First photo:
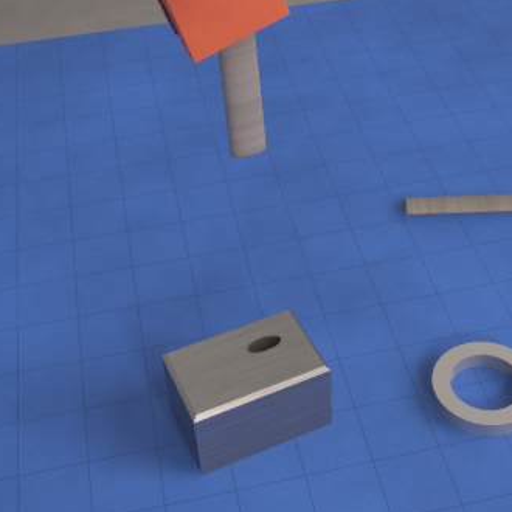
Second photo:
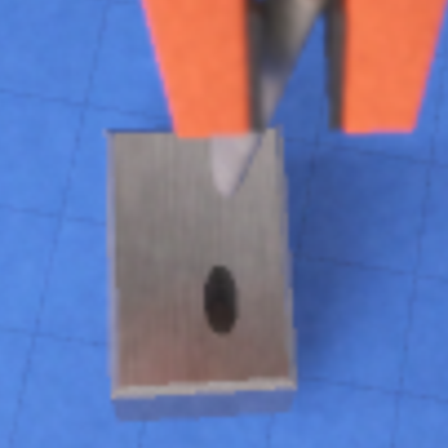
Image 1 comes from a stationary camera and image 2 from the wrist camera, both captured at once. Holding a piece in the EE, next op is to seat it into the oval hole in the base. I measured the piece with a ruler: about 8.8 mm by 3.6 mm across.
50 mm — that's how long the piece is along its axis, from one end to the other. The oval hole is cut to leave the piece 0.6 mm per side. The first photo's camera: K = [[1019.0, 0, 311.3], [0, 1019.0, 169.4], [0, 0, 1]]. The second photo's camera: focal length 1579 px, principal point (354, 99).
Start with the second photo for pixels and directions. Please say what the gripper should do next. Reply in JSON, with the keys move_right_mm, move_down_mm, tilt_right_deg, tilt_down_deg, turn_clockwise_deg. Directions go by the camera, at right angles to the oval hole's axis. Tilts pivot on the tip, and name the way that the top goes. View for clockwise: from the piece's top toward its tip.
{"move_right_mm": 0.0, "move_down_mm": -0.1, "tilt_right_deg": -6, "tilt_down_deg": 0, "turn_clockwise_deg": -1}
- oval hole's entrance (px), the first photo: (263, 344)
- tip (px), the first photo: (248, 153)
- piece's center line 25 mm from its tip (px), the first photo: (238, 57)
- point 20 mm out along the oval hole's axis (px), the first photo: (259, 291)
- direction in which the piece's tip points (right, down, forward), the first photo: [0.06, 0.85, 0.53]
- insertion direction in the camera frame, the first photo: [0.03, 0.79, 0.61]
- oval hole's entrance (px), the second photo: (220, 300)
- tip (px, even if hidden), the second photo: (227, 157)
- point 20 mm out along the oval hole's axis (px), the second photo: (222, 265)
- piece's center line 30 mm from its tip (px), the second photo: (270, 50)
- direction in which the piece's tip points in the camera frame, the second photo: [-0.20, 0.33, 0.92]
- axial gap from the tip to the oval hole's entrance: 65.2 mm
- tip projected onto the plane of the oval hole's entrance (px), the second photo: (220, 300)
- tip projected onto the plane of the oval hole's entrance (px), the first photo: (264, 344)
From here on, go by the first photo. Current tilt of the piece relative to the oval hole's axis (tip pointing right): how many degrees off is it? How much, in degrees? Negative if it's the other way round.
2
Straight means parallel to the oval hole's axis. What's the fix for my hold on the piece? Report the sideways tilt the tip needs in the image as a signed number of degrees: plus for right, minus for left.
-2°
